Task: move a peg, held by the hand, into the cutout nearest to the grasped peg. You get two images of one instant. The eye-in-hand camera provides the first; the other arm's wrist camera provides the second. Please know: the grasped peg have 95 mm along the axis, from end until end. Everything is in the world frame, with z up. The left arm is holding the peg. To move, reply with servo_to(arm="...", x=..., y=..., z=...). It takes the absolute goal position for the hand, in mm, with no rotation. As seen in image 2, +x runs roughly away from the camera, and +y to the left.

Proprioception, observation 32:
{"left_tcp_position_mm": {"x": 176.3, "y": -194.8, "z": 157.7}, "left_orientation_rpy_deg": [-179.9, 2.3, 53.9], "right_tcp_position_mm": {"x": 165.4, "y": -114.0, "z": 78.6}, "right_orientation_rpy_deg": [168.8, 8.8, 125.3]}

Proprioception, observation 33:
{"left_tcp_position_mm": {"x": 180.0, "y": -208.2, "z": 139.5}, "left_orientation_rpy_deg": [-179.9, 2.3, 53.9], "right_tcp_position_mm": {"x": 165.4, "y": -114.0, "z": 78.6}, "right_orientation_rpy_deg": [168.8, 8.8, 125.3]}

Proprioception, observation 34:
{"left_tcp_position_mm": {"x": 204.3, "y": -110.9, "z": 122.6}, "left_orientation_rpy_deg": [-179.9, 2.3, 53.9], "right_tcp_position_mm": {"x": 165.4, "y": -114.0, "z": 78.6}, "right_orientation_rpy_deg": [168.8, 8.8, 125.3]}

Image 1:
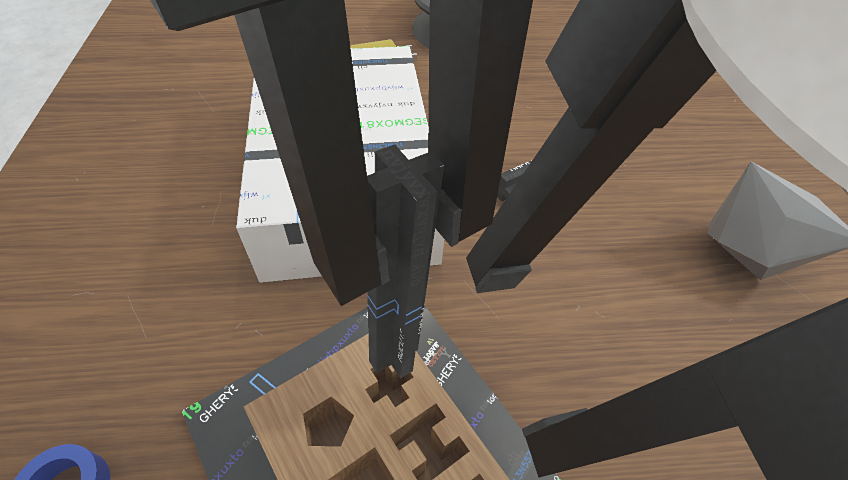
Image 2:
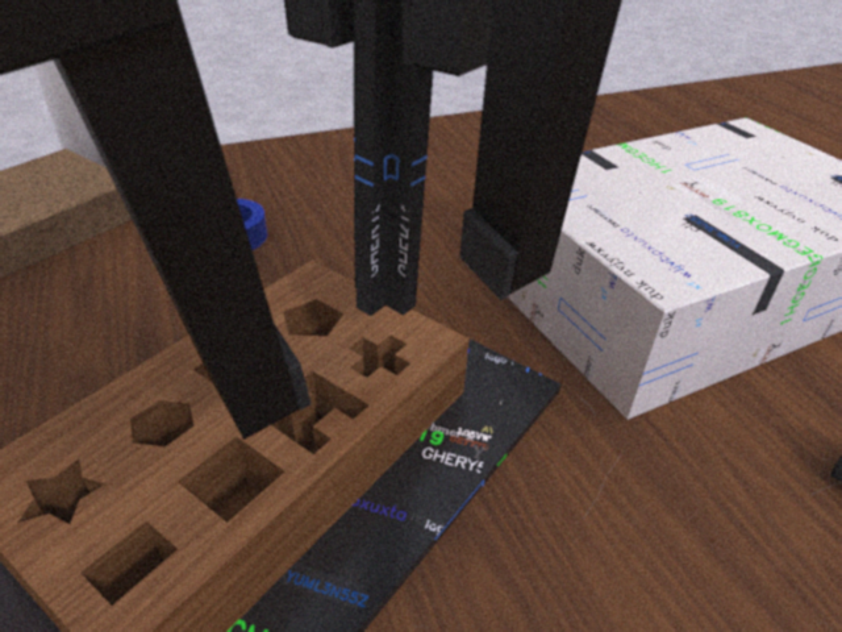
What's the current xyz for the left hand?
{"x": 204.3, "y": -110.9, "z": 122.6}
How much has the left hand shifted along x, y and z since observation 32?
{"x": 28.0, "y": 83.9, "z": -35.1}
